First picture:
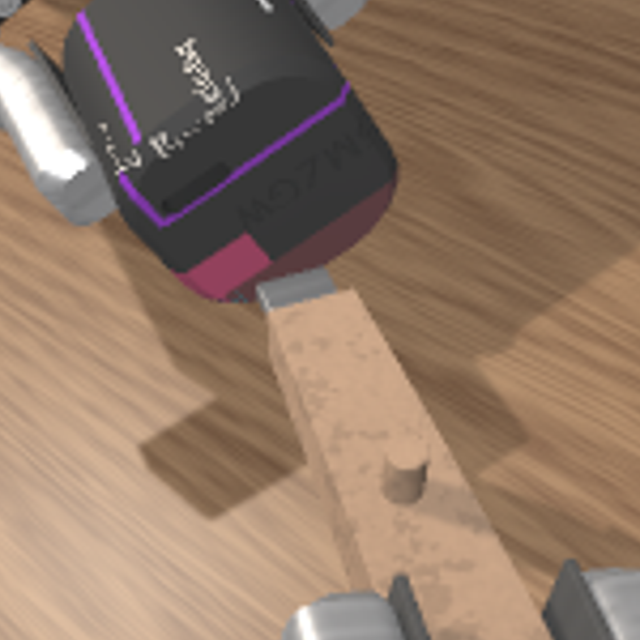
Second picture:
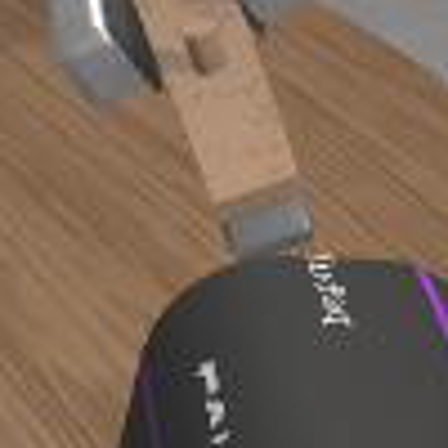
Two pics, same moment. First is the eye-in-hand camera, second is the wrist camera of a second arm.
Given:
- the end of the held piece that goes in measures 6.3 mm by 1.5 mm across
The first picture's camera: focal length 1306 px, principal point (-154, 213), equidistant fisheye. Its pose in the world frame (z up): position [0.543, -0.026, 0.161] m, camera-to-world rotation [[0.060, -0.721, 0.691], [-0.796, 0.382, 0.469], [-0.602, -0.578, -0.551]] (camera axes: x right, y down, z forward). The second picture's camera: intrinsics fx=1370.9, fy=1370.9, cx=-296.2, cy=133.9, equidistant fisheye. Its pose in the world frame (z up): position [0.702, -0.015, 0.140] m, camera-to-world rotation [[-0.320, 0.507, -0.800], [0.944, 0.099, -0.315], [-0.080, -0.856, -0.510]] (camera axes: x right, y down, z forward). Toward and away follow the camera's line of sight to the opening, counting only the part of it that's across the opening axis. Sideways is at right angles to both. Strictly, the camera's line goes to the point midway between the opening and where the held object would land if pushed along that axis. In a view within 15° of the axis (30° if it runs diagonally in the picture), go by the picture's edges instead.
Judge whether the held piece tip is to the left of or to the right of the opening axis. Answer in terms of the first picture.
right
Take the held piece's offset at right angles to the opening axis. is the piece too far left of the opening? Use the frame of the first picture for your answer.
no
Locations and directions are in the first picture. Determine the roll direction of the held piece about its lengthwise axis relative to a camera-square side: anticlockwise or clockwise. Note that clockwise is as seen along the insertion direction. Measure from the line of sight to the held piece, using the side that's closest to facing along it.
clockwise
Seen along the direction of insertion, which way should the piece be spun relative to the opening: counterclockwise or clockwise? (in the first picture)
It should be spun counterclockwise.
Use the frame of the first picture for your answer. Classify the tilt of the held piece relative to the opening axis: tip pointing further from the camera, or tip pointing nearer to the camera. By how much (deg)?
further, 1°
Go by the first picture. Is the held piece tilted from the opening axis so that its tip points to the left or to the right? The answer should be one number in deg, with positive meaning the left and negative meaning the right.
0
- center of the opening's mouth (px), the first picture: (196, 189)
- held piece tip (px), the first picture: (290, 281)
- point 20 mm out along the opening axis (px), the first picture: (269, 348)
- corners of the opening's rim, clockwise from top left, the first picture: (157, 204), (222, 159), (234, 174), (170, 218)
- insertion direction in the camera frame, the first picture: [-0.10, -0.64, 0.76]
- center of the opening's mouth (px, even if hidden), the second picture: (369, 338)
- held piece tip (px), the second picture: (276, 248)
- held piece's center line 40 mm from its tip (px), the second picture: (191, 16)
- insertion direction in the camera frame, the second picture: [-0.13, 0.51, -0.85]
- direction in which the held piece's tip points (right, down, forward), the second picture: [-0.13, 0.52, -0.84]
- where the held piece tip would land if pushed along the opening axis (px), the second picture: (314, 360)
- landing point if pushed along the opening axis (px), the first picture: (239, 180)
